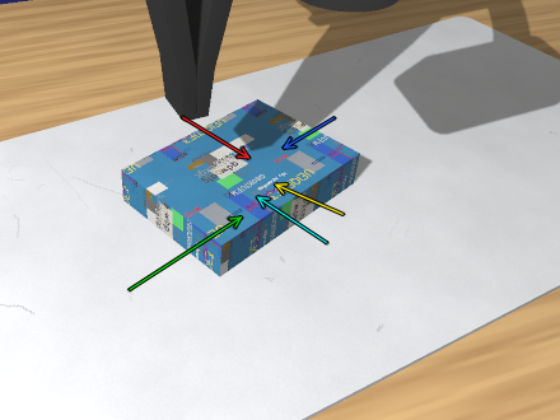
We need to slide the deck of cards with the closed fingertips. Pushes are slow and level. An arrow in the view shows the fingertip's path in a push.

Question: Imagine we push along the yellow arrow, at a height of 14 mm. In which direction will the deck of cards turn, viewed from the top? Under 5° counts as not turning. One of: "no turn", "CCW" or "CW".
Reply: no turn

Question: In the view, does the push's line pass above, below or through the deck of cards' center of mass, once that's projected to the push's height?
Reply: Through it

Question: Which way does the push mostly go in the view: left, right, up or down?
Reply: left

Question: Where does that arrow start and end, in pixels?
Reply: From [343, 214] to [276, 184]
